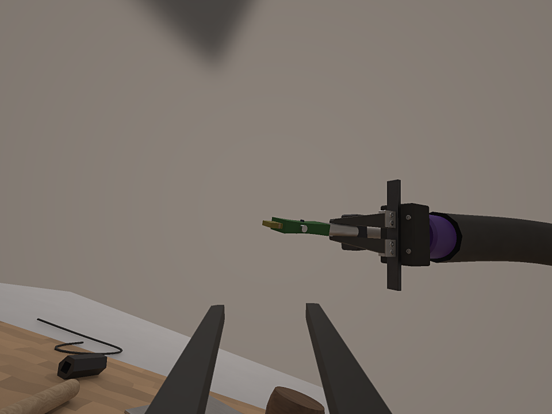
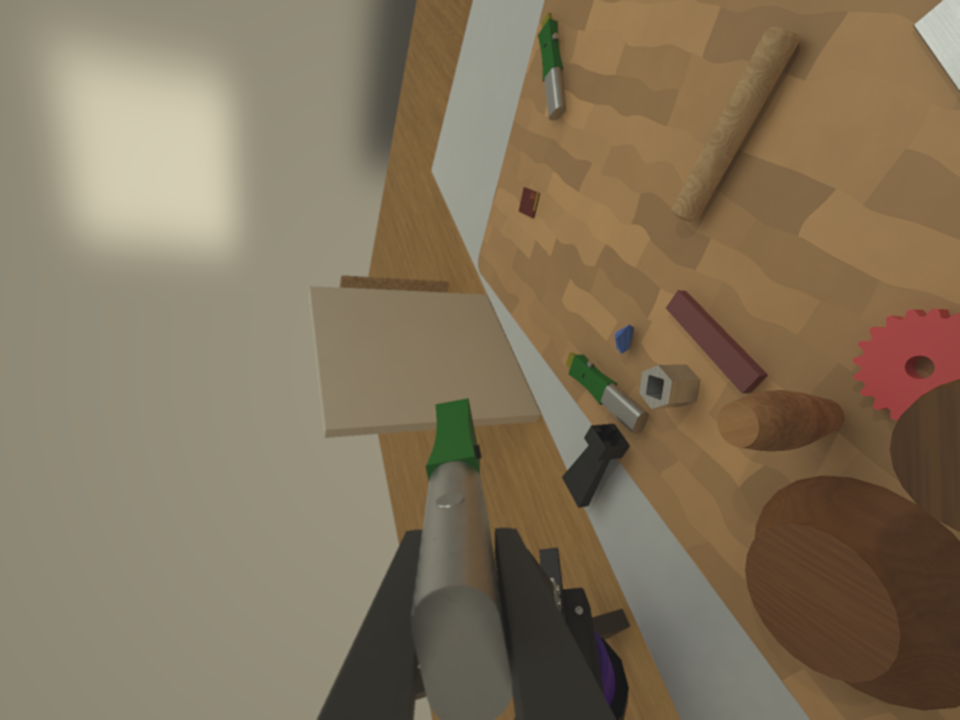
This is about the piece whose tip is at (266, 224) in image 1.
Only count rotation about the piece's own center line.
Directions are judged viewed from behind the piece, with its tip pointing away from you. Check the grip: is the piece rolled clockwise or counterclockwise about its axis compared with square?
Counterclockwise

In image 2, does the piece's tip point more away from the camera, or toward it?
Away

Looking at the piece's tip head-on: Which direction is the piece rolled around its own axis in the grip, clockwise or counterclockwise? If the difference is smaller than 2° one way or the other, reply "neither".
Clockwise
